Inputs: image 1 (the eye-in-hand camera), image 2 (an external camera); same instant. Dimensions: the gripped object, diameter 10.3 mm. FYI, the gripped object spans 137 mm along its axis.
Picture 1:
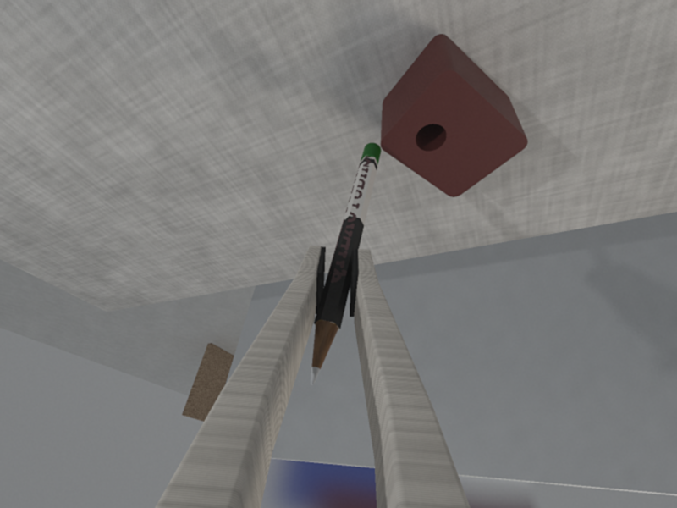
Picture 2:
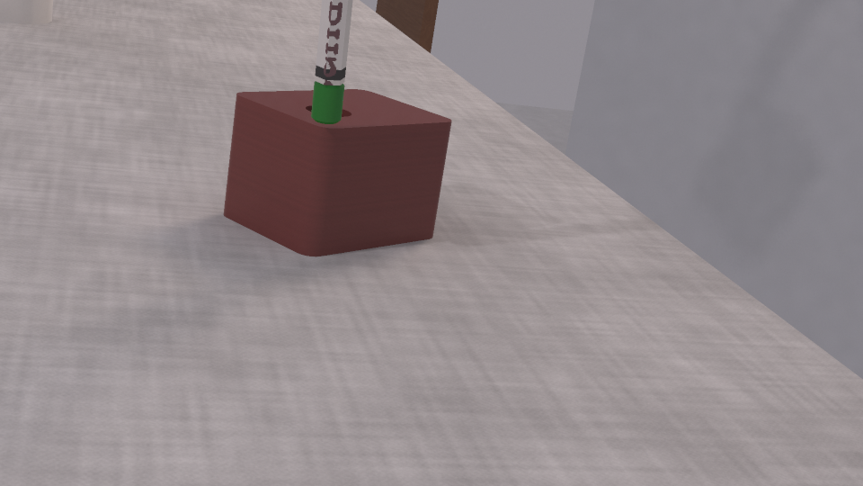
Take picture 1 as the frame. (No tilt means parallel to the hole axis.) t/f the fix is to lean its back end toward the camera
false

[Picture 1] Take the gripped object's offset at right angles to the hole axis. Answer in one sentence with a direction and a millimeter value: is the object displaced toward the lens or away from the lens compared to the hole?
It is displaced 1 mm away from the lens.

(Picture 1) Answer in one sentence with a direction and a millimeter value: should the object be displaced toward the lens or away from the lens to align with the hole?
It should be displaced 1 mm toward the lens.

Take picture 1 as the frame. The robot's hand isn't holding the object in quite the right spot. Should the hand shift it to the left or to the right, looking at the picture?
It should shift it to the right.

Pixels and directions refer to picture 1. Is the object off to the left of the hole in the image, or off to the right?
It's off to the left.

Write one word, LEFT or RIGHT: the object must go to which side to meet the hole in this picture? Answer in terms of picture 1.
RIGHT

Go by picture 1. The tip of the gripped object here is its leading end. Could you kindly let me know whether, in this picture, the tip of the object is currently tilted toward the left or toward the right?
The tip is tilted toward the right.

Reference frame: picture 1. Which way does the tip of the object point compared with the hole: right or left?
Right
